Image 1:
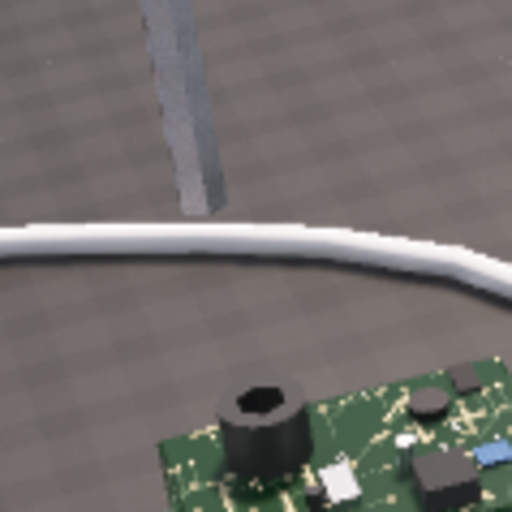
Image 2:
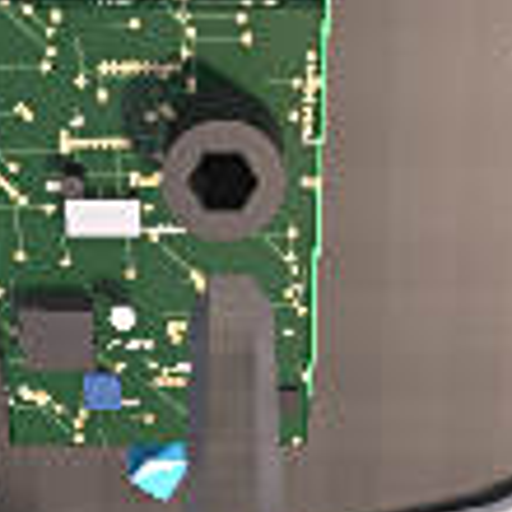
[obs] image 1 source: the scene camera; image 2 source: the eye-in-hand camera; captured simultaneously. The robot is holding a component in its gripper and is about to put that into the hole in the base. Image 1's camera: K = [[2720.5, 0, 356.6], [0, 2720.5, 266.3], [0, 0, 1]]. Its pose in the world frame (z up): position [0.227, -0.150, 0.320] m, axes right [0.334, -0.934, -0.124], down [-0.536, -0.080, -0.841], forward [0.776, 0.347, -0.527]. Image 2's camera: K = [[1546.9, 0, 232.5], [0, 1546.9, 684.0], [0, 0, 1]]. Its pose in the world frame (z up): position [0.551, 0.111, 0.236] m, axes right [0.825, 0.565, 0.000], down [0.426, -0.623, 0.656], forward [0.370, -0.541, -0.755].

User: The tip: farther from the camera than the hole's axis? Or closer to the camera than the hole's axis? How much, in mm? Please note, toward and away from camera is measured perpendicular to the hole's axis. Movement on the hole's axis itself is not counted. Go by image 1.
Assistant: farther, 0.7 mm
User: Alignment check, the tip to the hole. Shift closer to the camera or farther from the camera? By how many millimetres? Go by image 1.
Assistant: closer, 0.7 mm
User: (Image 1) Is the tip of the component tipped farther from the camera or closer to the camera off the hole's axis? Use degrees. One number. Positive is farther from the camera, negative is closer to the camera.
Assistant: 0
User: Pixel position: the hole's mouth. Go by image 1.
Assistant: (260, 400)
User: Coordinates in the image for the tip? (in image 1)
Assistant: (204, 205)
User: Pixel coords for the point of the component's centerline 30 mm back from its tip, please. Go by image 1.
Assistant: (175, 56)
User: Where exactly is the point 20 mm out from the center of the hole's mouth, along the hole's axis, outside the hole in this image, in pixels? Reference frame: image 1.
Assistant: (245, 310)
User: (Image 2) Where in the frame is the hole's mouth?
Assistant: (223, 182)
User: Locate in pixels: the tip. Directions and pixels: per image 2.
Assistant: (231, 306)
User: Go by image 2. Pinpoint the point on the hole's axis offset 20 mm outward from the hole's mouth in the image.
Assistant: (222, 248)
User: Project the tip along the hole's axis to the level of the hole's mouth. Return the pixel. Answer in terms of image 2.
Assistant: (231, 154)
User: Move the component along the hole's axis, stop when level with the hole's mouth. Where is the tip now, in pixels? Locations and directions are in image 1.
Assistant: (239, 402)
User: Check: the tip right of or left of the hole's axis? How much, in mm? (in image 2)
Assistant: right, 1.1 mm
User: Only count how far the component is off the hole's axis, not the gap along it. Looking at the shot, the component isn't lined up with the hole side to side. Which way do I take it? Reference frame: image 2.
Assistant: Left
